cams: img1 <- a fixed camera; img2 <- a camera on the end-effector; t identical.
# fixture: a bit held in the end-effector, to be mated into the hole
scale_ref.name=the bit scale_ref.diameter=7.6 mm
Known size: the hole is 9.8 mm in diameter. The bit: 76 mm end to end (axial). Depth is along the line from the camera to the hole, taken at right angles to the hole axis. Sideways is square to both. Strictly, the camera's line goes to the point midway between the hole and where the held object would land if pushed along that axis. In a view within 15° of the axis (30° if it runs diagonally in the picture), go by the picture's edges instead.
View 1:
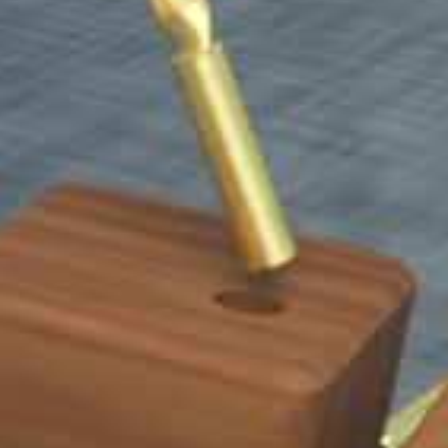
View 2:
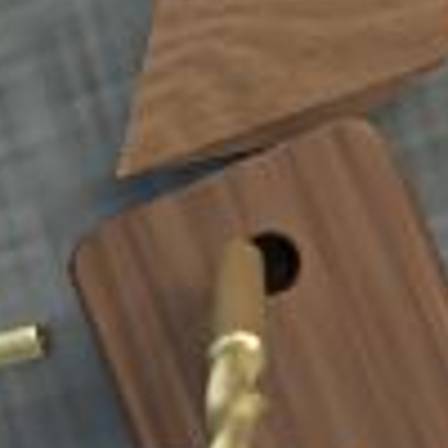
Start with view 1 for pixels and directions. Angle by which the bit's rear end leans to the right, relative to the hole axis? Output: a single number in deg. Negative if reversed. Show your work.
Leading end at [273, 265]
30 mm back along its center line: [203, 74]
If it were straight, that would be at [310, 69]
The difference has a component of 104.2 px to the left
At about 7.35 px/mm, that's 104.2 / 7.35 = 14.2 mm
Its rear end leans asin(14.2 / 30) = 28° that way, so its leading end points to the right
=> -28
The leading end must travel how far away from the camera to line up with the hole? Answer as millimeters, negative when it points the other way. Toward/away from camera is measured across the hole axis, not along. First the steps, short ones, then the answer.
Leading end at [273, 265], hole at [249, 299]
Gap along the axis ≈ 4.8 mm
Pushed straight in, it lands at [267, 295]
Its miss has a component of 7.5 px further from the camera
Scale that way ≈ 2.6 px/mm
Offset = 7.5 / 2.6 = 2.9 mm
=> -2.9
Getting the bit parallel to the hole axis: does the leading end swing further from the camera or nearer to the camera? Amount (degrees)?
7 degrees further
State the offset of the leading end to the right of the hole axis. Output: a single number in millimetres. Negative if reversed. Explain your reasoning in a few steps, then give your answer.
Leading end at [273, 265], hole at [249, 299]
Gap along the axis ≈ 4.8 mm
Pushed straight in, it lands at [267, 295]
Its miss has a component of 16.6 px to the right
Scale that way ≈ 7.19 px/mm
Offset = 16.6 / 7.19 = 2.3 mm
=> 2.3
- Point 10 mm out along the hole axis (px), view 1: [261, 236]
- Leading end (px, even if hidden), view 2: [238, 261]
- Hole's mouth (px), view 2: [268, 264]
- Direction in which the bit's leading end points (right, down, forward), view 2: [0.01, -0.46, 0.89]
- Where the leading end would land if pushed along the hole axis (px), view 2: [245, 263]
